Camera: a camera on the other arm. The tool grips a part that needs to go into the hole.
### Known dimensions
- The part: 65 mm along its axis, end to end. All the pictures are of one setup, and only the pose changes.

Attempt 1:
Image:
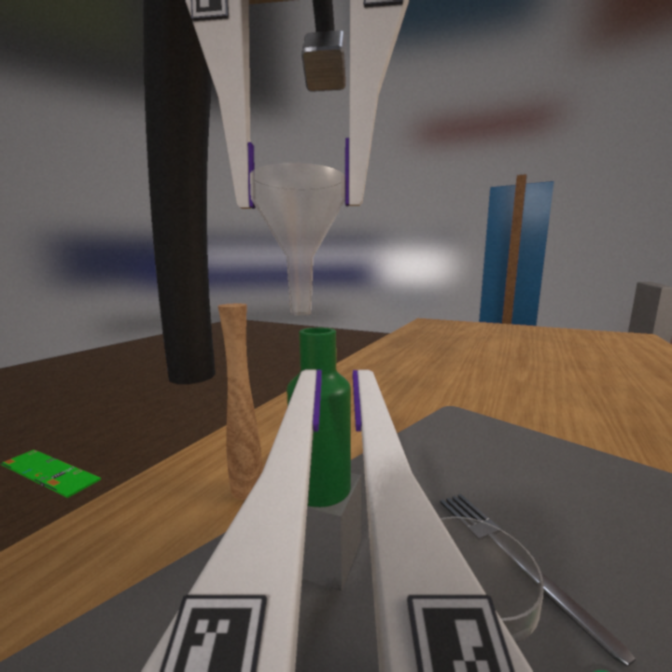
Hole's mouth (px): [317, 330]

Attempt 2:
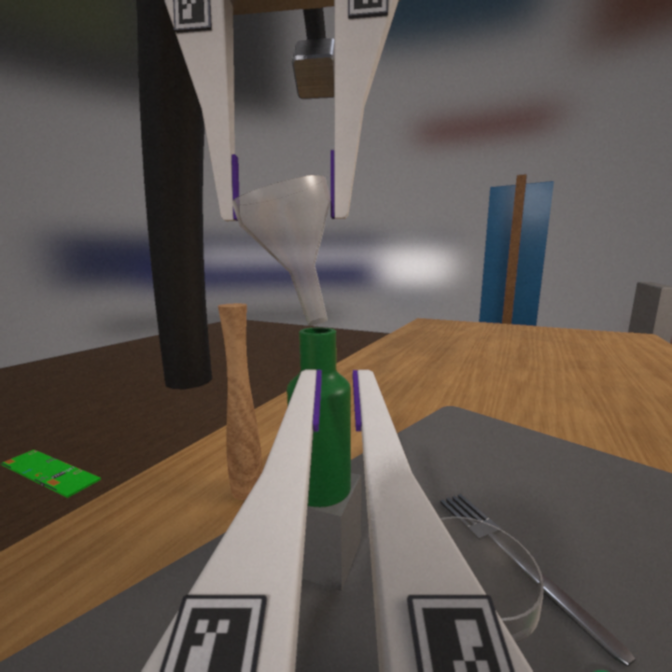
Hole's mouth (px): [317, 330]

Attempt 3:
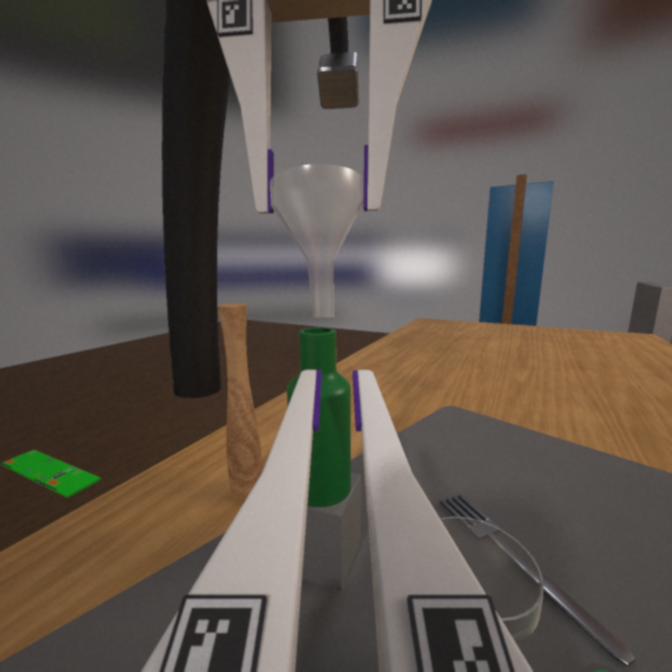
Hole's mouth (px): [317, 330]

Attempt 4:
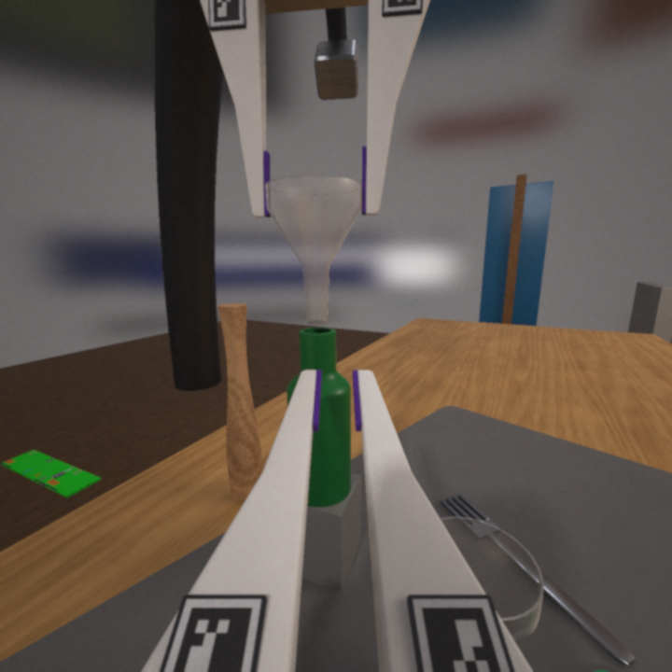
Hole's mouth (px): [317, 330]

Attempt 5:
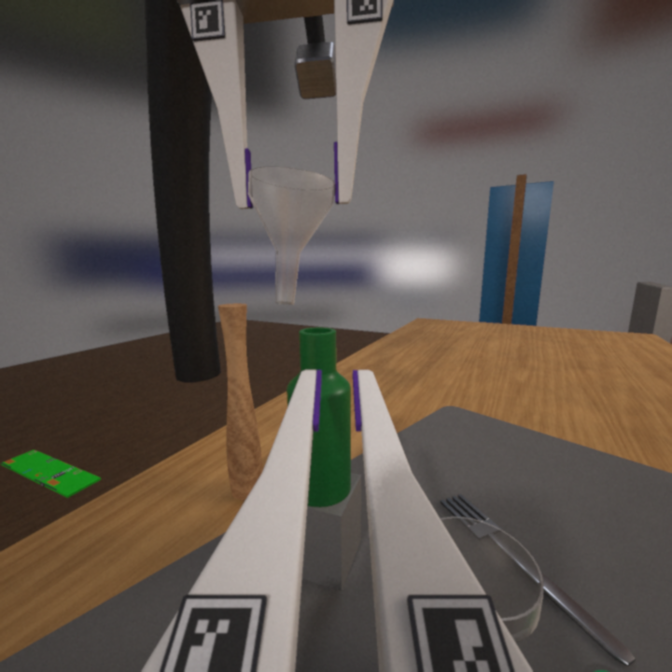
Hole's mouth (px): [317, 330]

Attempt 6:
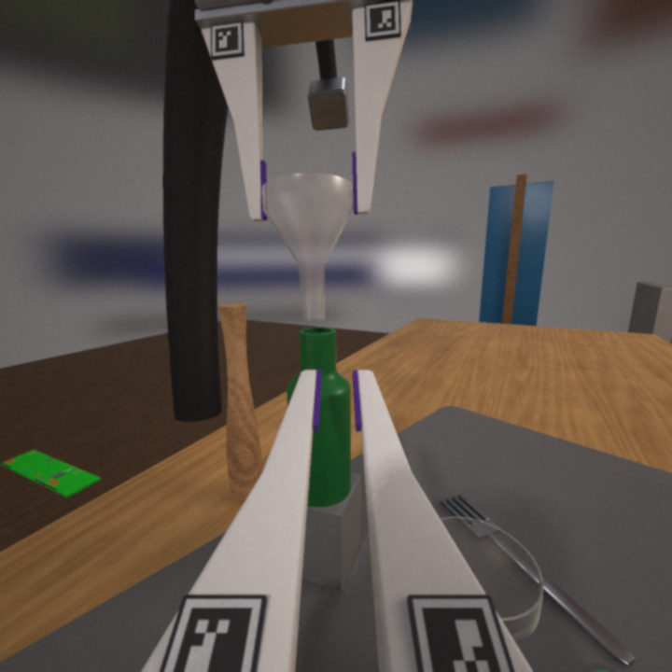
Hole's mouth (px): [317, 330]

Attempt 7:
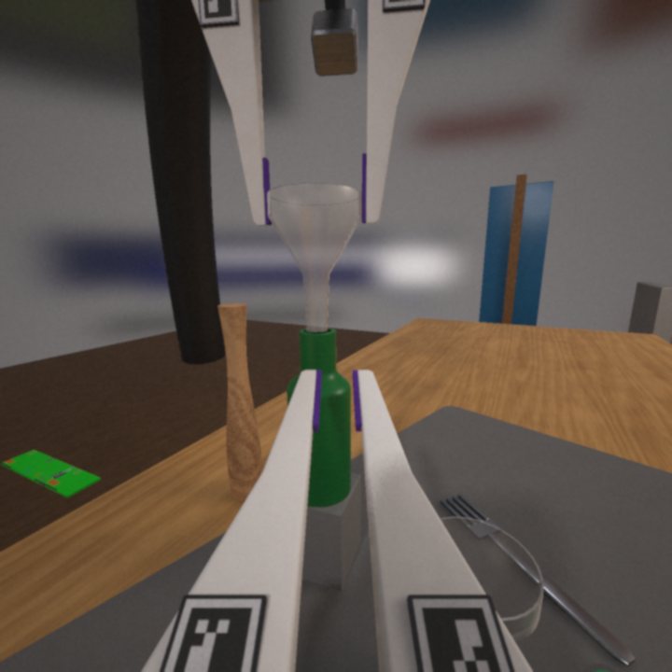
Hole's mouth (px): [317, 330]

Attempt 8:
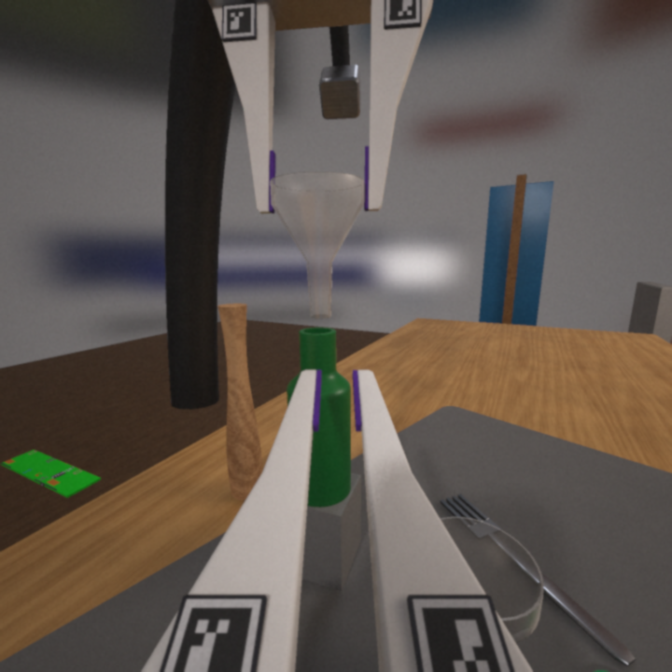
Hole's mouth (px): [317, 330]
